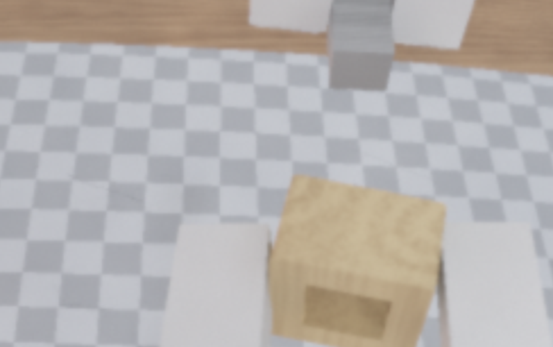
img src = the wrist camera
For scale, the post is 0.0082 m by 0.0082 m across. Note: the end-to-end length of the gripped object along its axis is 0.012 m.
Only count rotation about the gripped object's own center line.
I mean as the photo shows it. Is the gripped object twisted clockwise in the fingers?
Yes
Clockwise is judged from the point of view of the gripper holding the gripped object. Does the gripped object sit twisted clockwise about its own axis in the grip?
Yes
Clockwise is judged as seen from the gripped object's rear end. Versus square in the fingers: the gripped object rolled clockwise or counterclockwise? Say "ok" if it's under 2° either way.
Clockwise
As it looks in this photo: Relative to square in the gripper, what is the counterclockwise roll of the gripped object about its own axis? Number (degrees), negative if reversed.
-6
